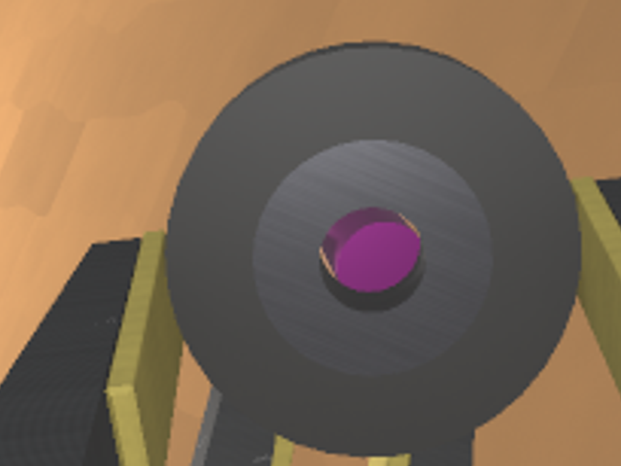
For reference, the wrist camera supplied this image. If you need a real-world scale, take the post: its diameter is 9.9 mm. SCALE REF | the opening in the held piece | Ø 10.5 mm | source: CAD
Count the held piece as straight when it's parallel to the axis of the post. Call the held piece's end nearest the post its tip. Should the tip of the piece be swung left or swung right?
It should be swung left.
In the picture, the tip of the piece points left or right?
right
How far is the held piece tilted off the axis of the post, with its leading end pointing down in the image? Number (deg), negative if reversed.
-1
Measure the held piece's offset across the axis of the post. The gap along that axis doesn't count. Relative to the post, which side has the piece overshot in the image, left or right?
Left
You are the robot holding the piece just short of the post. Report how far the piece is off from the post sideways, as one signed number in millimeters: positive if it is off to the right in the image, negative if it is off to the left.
-2 mm
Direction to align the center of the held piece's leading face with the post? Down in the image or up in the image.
down
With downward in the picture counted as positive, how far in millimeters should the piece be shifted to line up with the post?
+3 mm
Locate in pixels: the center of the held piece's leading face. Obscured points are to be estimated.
(369, 242)
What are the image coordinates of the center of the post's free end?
(384, 268)
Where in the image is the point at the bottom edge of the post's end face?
(383, 313)
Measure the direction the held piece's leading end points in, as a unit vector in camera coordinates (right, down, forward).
[0.03, -0.30, 0.95]
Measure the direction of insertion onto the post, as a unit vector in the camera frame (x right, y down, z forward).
[-0.07, -0.29, 0.95]
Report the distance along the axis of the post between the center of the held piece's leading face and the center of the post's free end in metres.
Can't tell exactly from nearly end-on: probably 0.000 to 0.010 m. A side view would help.
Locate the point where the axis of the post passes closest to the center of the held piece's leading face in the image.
(386, 272)
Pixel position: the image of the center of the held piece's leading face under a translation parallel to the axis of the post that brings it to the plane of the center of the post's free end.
(367, 238)
